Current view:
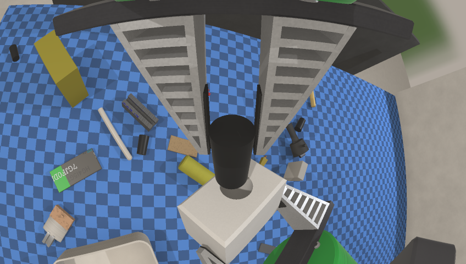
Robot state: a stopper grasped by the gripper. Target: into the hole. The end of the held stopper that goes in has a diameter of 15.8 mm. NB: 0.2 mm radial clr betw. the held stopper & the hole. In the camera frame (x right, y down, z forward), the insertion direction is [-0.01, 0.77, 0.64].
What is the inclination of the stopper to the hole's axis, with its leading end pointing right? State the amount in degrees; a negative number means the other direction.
0
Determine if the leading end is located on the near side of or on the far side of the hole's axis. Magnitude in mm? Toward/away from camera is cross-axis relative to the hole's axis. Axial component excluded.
0.1 mm to the near side
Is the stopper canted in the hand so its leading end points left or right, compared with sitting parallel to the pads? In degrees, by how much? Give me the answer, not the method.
0°
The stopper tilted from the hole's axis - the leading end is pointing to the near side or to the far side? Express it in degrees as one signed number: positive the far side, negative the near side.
6
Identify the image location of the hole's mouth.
(236, 185)
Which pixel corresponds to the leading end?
(231, 175)
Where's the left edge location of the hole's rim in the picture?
(219, 185)
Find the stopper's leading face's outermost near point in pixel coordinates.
(230, 189)
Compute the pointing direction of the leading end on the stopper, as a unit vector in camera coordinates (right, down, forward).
[-0.01, 0.69, 0.72]
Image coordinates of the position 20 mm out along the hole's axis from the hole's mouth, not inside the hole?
(237, 157)
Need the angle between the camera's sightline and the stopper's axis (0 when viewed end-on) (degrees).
33
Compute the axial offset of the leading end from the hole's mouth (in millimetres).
8.1
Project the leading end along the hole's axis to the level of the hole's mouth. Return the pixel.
(231, 185)
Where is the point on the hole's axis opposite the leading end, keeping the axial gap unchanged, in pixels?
(236, 175)
